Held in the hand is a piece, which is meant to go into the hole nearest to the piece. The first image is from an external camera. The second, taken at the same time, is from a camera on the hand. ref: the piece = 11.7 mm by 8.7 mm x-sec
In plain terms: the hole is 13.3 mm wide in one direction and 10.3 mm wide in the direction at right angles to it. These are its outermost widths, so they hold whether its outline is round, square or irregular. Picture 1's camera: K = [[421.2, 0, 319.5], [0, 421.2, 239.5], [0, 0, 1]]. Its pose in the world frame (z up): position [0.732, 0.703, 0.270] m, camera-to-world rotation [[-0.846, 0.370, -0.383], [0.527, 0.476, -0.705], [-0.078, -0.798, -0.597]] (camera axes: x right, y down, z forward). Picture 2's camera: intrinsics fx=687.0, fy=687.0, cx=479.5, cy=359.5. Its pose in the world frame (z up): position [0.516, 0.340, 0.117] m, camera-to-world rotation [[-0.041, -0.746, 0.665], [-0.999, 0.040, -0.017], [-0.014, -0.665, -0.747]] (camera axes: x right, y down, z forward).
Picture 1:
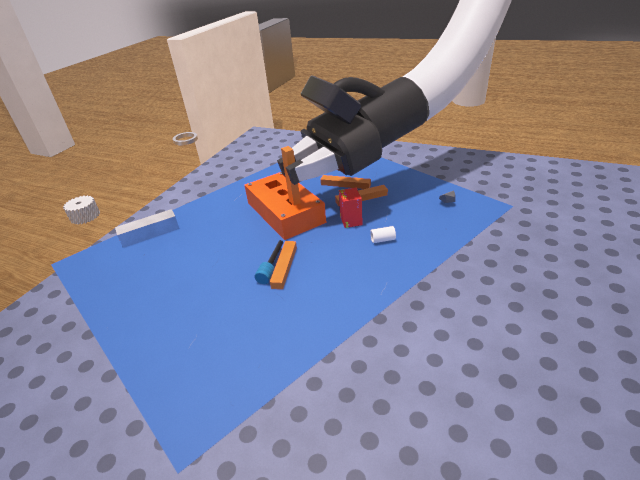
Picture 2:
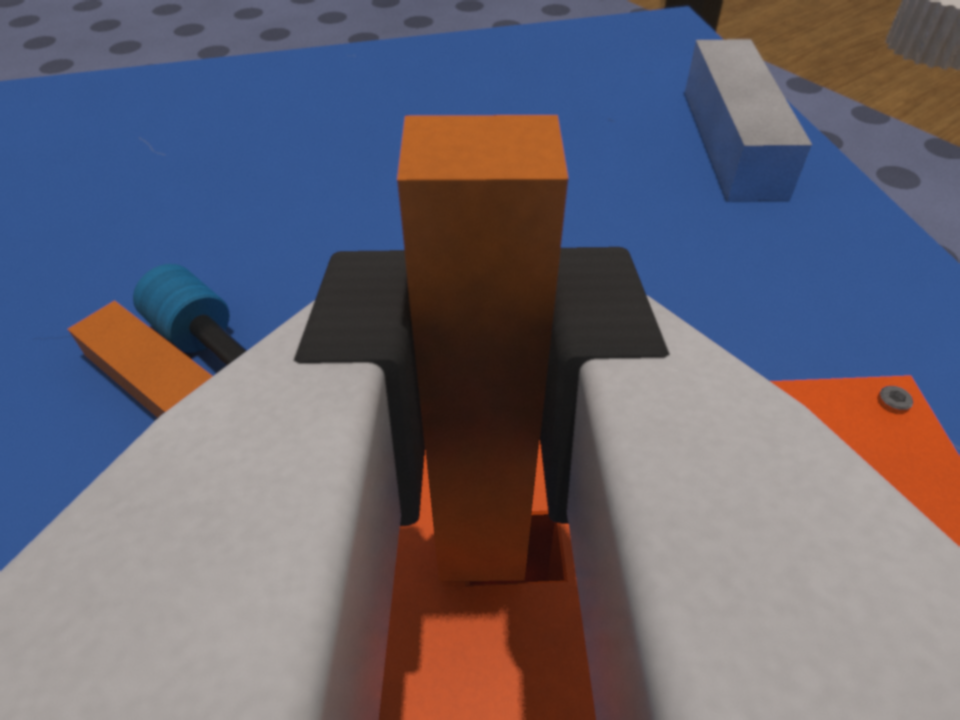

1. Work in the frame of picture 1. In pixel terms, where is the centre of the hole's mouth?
(292, 200)
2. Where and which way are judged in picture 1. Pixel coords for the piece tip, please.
(294, 202)
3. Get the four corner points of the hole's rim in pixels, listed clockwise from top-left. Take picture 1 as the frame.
(285, 199), (293, 196), (299, 201), (291, 204)
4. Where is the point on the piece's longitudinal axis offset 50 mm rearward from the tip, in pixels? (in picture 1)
(288, 160)
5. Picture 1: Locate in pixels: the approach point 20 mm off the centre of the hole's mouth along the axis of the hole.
(290, 185)
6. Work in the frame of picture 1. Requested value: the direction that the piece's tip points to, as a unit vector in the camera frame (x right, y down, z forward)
[0.09, 0.80, 0.59]
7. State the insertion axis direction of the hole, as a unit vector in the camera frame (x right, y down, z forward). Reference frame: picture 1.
[0.08, 0.80, 0.60]
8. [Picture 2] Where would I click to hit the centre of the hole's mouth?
(513, 546)
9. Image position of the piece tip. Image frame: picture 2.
(481, 551)
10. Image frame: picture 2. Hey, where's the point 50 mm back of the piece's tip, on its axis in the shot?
(481, 285)
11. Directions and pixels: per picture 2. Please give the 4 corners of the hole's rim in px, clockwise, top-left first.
(465, 516), (556, 512), (564, 579), (467, 583)
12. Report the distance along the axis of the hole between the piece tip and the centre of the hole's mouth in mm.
0 mm
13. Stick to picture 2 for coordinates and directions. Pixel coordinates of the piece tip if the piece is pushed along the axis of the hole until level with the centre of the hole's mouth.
(481, 552)
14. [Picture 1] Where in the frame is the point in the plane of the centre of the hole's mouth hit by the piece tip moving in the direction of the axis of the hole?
(295, 202)
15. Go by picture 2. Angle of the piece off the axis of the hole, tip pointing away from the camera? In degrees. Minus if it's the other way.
-0.4
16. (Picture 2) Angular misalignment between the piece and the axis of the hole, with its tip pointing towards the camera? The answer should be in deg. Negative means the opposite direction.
+0.4
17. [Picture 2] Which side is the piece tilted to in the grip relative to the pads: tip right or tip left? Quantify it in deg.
left, 0.7°
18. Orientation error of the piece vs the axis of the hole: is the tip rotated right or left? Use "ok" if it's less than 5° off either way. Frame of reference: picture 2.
ok
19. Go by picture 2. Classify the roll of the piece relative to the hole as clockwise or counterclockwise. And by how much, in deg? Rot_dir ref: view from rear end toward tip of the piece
clockwise, 1.8°
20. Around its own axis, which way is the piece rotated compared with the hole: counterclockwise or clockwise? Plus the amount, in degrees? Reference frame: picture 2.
clockwise, 1.8°
